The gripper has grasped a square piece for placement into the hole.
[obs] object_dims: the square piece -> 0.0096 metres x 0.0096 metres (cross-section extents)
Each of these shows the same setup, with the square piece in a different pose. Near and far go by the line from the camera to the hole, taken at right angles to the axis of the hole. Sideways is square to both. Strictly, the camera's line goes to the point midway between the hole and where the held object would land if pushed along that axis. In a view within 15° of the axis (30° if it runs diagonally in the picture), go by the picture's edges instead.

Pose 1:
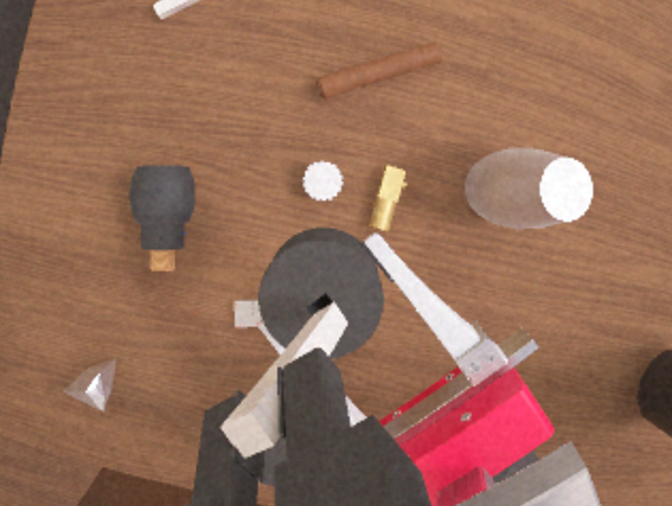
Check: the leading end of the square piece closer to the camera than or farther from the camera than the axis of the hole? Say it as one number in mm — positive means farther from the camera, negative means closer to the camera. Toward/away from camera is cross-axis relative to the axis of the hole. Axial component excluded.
-1.1
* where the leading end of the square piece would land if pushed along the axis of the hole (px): (331, 308)
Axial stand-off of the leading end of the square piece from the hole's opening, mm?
Can't tell exactly at this size: probably 0 to 21 mm. A closer look would help.

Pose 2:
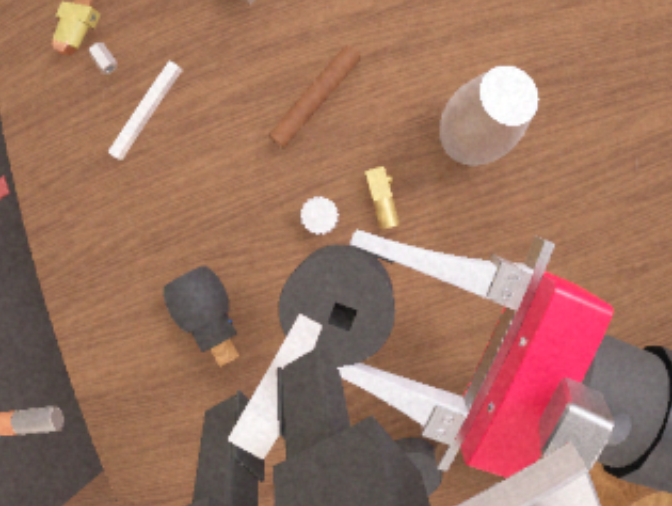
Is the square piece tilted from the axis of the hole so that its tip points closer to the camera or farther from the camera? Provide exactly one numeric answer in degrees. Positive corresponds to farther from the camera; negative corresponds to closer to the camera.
1
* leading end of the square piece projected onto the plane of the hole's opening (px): (313, 312)
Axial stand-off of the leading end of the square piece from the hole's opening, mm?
Can't tell exactly at this size: probably 11 to 34 mm. A closer look would help.

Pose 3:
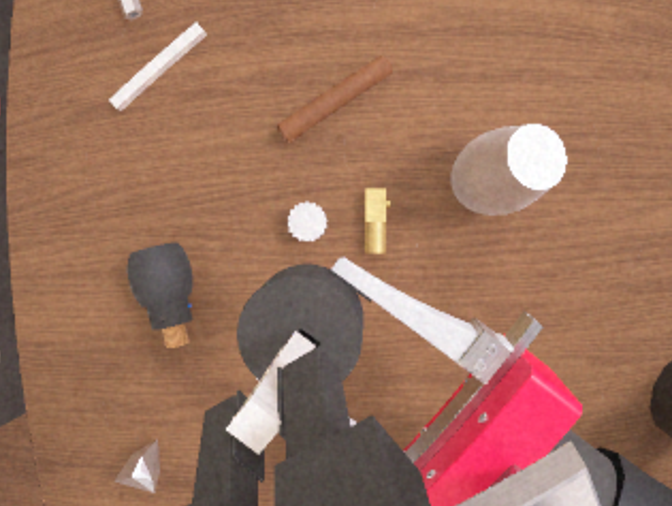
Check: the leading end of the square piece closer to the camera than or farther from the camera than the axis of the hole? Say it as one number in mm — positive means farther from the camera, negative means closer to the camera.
-0.4
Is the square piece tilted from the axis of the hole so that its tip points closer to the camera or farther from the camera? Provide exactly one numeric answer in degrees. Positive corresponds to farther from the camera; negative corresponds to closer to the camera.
6
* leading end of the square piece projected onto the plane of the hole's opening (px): (300, 342)
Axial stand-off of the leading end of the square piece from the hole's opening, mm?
Can't tell exactly at this size: probably 0 to 14 mm. A closer look would help.

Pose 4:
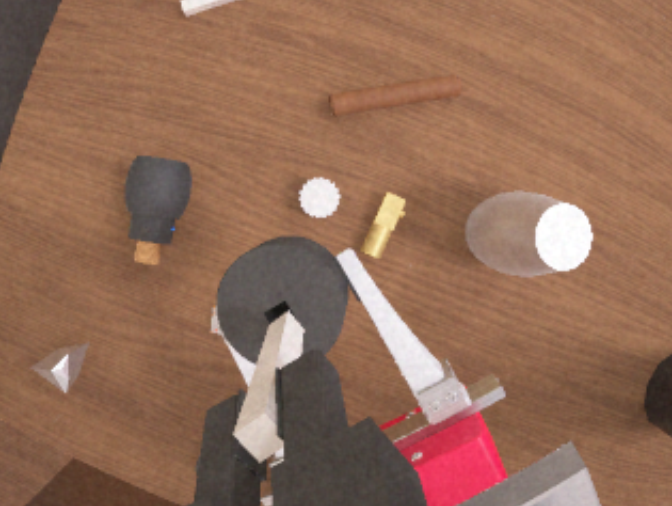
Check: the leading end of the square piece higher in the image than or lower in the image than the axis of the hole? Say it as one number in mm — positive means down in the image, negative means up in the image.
3.5
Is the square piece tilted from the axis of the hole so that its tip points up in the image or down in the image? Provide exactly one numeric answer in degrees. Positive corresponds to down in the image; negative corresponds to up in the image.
-1
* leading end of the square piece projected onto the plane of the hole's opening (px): (286, 326)
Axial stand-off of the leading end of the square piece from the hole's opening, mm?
Can't tell exactly at this size: probably 0 to 8 mm. A closer look would help.

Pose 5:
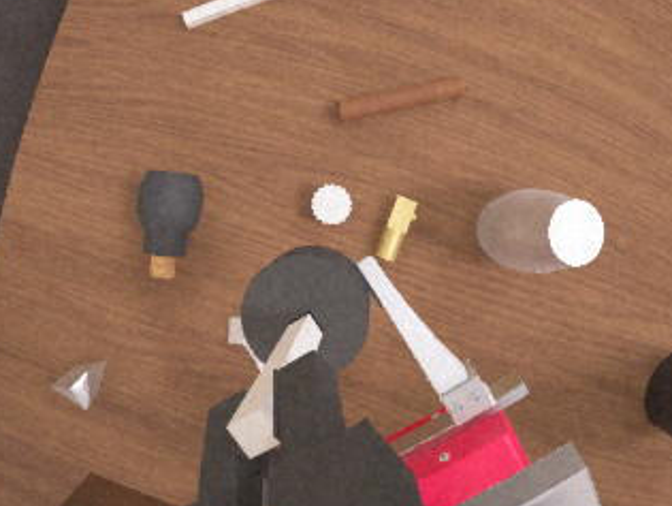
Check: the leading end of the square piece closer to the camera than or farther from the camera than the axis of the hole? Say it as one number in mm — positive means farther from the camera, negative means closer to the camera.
0.0
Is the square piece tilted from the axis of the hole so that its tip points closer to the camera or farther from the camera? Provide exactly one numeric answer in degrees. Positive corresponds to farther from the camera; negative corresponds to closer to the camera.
0
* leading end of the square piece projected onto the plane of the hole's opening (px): (306, 327)
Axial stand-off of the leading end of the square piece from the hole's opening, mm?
Can't tell exactly at this size: probably 0 to 11 mm. A closer look would help.

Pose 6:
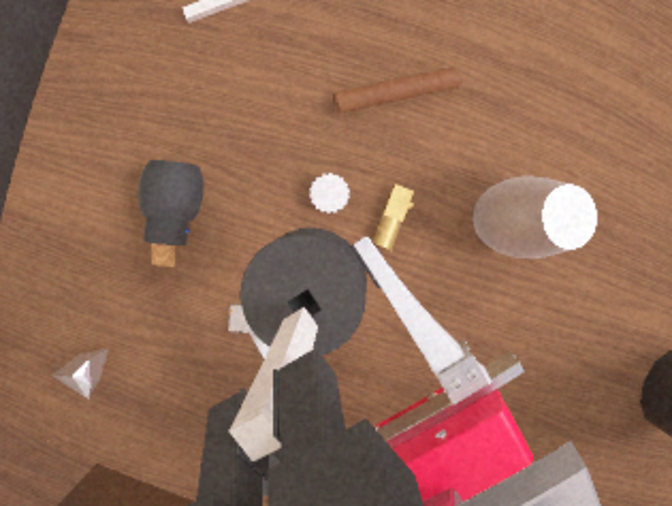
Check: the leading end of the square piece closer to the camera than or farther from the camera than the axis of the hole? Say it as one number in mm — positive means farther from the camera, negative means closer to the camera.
4.1
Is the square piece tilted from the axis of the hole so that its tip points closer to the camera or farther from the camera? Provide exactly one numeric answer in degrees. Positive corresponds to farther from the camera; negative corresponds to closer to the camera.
-1
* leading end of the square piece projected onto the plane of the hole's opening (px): (304, 317)
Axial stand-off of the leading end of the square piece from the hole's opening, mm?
Can't tell exactly at this size: probably 0 to 17 mm. A closer look would help.

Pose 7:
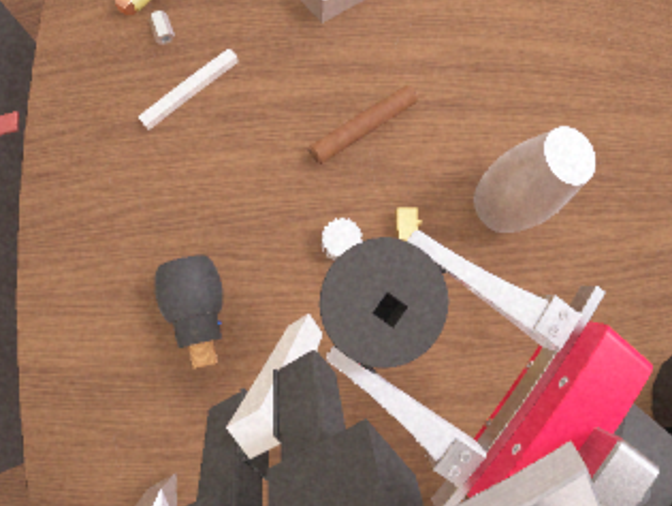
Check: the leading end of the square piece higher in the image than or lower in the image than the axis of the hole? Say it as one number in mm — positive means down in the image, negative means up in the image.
7.6
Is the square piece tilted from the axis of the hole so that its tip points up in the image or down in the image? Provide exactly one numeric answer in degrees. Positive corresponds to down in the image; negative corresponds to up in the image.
-10
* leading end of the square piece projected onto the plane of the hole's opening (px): (305, 329)
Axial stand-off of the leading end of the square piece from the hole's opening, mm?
Can't tell exactly from nearly end-on: probably 0 to 9 mm. A side view would settle it.

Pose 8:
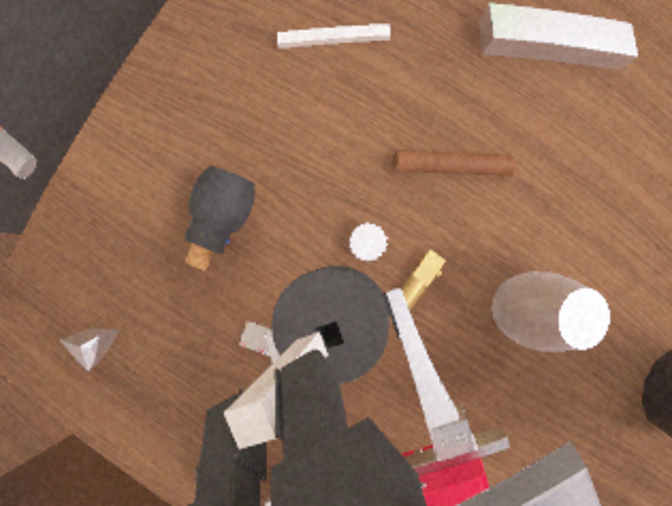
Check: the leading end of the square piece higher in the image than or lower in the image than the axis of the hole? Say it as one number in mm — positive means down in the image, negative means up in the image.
0.8
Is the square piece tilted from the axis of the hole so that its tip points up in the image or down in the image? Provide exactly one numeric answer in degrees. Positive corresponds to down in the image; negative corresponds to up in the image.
-1
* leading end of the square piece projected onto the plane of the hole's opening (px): (320, 337)
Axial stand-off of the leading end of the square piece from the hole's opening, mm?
Can't tell exactly from nearly end-on: probably 7 to 31 mm. A side view would settle it.
